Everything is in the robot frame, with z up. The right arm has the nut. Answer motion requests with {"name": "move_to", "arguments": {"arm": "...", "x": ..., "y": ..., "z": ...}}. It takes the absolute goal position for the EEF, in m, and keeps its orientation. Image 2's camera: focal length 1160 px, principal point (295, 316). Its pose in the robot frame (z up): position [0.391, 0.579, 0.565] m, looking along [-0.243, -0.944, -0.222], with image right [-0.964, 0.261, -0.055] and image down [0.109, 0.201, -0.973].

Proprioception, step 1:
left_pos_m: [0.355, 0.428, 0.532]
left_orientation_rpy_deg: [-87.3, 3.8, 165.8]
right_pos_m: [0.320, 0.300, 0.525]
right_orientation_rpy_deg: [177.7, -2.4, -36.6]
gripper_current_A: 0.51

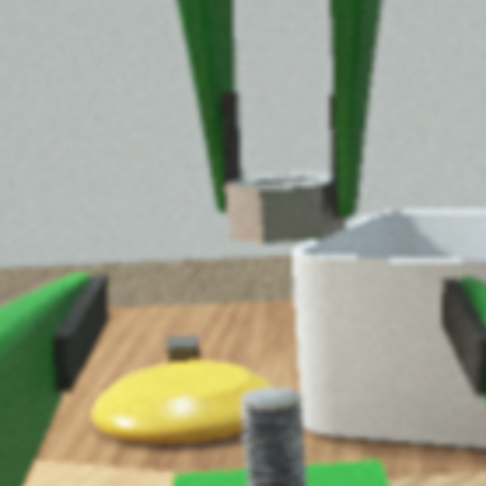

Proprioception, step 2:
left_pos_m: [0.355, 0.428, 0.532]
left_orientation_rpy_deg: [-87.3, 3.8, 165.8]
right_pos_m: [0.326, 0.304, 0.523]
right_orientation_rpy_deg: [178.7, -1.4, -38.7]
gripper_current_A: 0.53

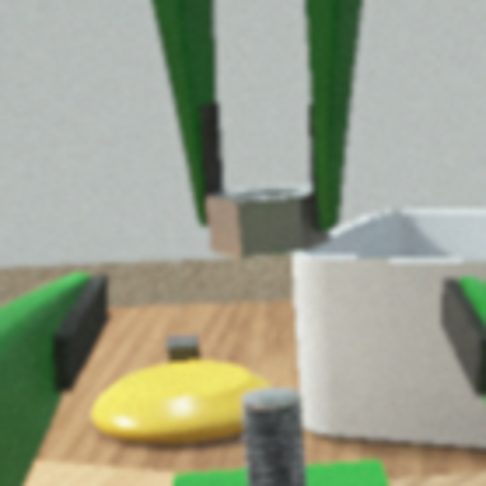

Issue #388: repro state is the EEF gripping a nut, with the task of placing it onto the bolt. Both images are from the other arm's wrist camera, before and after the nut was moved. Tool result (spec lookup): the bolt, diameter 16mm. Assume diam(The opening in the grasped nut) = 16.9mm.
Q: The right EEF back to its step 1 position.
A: {"name": "move_to", "arguments": {"arm": "right", "x": 0.320, "y": 0.300, "z": 0.525}}

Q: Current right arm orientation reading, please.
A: [178.7, -1.4, -38.7]
